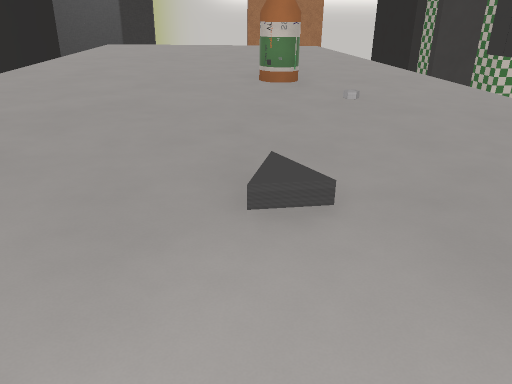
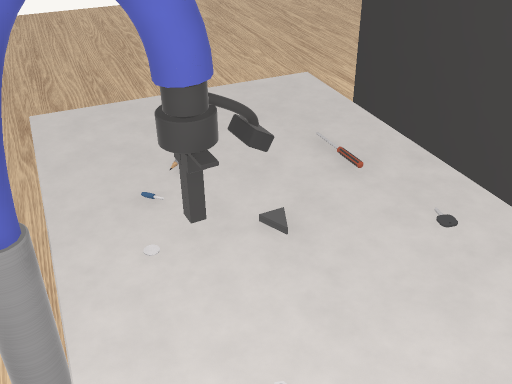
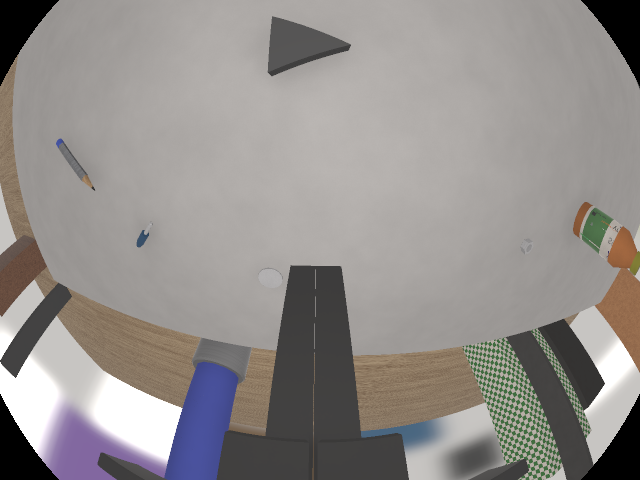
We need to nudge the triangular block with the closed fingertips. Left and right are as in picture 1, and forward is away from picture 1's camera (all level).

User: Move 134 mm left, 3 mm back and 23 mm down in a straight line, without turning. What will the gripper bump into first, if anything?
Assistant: Nothing
